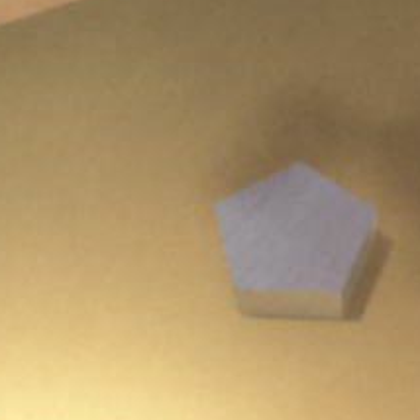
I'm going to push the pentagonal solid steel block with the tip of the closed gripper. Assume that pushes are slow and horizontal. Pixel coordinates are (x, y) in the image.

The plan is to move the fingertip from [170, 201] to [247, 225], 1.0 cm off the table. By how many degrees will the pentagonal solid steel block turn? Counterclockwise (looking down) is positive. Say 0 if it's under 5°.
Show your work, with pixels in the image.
In the image, it goes mostly right.
The center of mass is at [294, 243].
The push's line passes through the center of mass.
Pushing right, through the center of mass, slides it with almost no turn.
Answer: 0
